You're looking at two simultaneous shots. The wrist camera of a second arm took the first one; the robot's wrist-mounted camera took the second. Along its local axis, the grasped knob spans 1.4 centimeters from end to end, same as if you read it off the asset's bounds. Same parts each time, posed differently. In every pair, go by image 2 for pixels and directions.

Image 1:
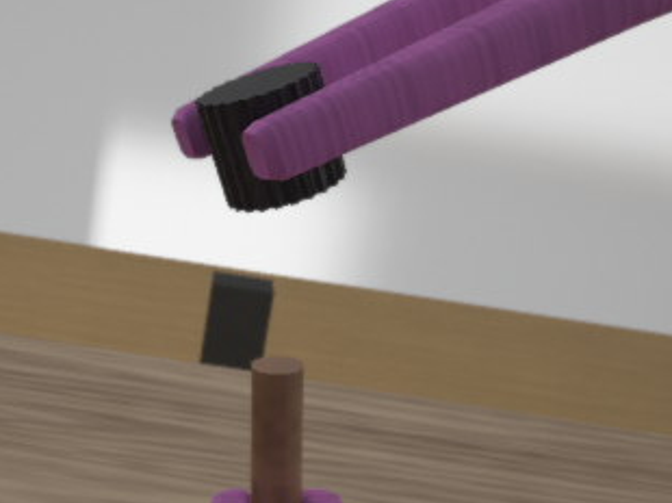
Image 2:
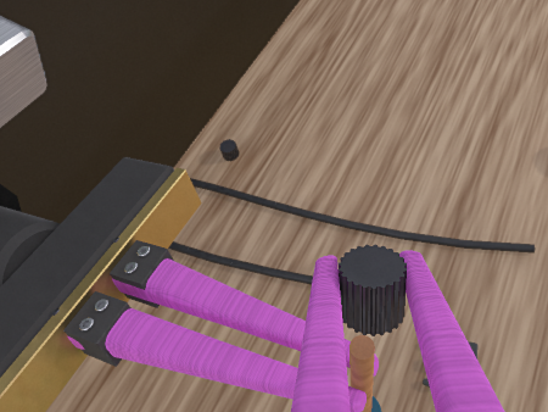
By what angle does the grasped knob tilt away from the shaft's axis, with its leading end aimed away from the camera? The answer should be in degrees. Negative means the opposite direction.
-18

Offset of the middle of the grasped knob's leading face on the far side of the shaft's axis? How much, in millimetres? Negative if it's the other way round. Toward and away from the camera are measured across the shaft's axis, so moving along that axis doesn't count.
-2.0

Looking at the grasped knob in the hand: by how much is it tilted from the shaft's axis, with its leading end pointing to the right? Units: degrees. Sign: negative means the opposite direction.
1

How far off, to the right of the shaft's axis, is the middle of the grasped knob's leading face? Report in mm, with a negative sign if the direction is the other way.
2.3
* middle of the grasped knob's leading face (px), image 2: [371, 311]
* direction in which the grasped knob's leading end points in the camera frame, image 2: [0.03, 0.91, 0.42]

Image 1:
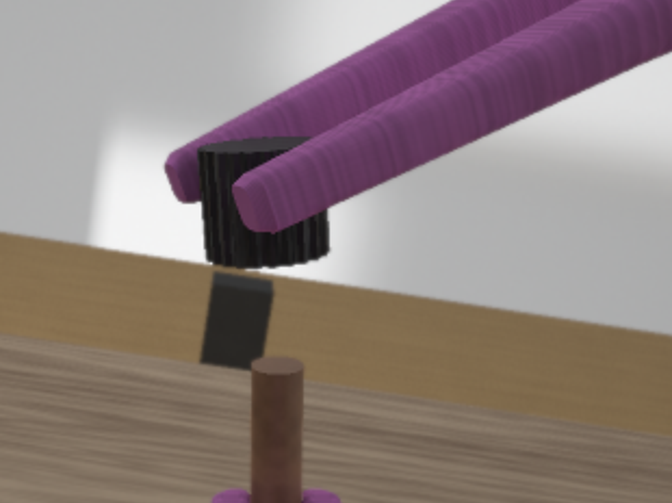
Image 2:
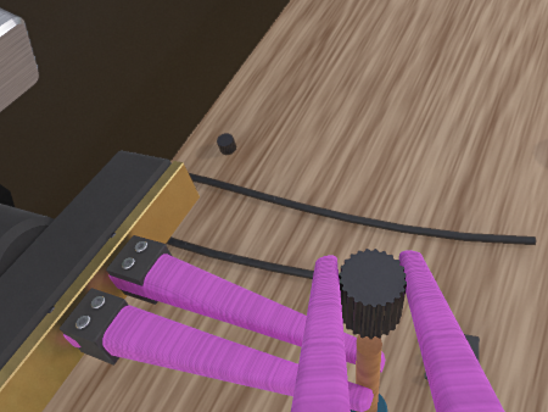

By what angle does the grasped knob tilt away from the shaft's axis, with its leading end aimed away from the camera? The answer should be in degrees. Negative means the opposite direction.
-3

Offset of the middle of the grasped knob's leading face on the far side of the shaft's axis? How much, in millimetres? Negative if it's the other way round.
1.7

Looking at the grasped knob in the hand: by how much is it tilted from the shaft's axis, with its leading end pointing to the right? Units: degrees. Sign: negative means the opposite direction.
-2

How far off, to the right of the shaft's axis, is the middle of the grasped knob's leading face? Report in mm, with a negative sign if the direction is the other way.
-0.1
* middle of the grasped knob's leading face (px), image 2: [369, 309]
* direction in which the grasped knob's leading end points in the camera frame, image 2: [0.00, 0.76, 0.65]

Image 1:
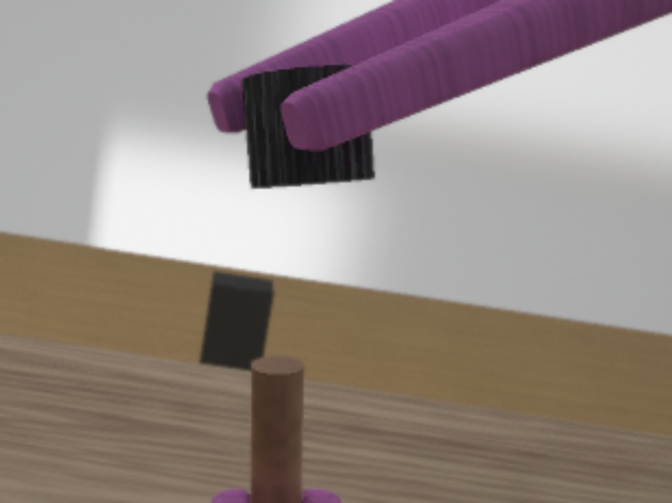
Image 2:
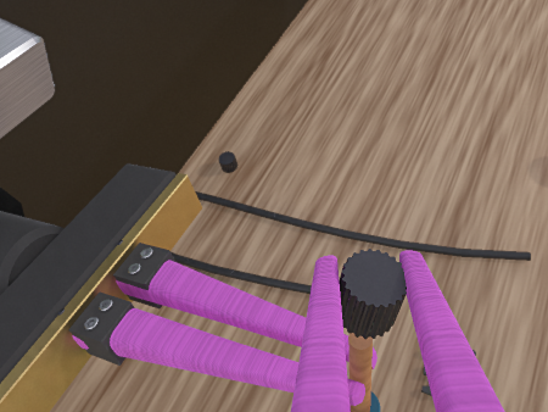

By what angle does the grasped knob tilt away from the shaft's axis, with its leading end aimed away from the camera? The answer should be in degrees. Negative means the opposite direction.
-1

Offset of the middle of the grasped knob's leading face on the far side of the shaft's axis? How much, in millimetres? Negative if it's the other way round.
-5.2

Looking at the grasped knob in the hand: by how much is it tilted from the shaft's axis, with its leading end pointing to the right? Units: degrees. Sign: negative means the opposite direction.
-10

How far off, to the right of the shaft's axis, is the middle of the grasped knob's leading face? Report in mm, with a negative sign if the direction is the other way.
1.0
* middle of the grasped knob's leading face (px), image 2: [364, 309]
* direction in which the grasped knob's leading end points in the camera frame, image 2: [-0.14, 0.75, 0.65]
